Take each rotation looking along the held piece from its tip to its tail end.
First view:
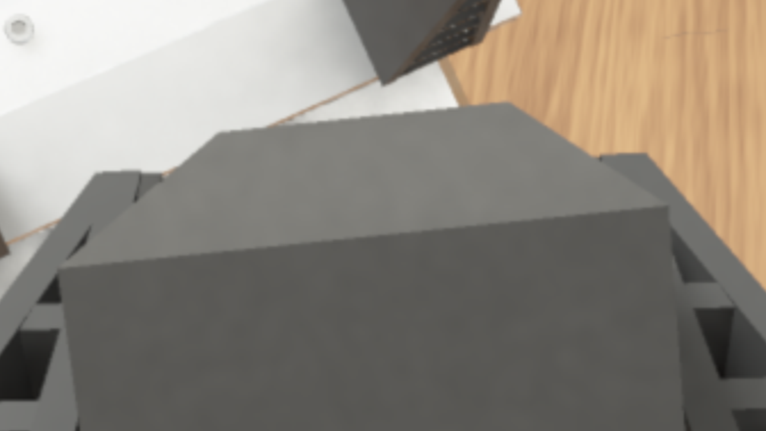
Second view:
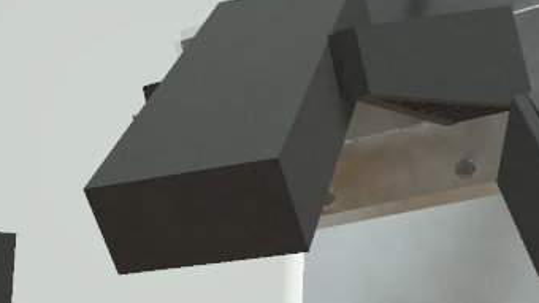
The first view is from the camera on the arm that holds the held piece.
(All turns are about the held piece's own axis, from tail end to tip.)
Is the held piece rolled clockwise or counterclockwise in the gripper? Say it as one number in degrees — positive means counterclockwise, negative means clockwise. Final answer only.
-4.0
